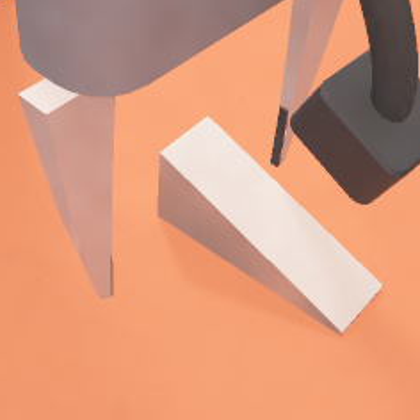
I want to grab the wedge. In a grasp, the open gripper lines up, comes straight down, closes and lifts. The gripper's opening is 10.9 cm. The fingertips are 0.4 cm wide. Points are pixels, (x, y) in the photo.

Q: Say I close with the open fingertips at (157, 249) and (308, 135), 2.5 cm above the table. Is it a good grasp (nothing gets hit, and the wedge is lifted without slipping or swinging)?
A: Yes
